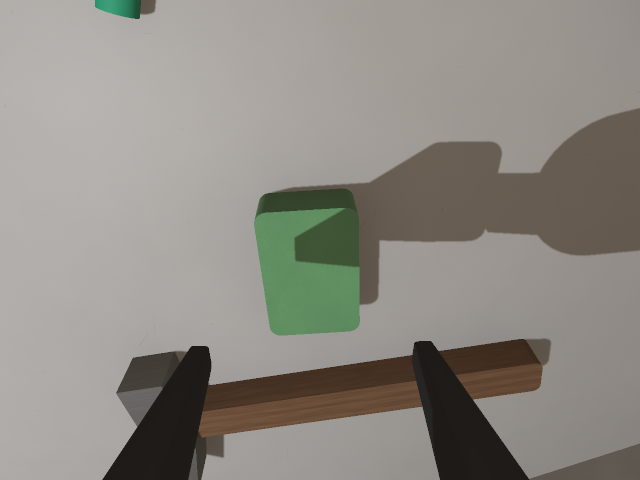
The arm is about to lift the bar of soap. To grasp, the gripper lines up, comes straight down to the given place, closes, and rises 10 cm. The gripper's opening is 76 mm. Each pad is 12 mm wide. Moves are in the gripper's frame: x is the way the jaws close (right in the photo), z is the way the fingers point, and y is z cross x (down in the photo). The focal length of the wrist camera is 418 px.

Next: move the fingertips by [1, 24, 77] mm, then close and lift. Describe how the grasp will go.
It's held firmly, and lifts cleanly.
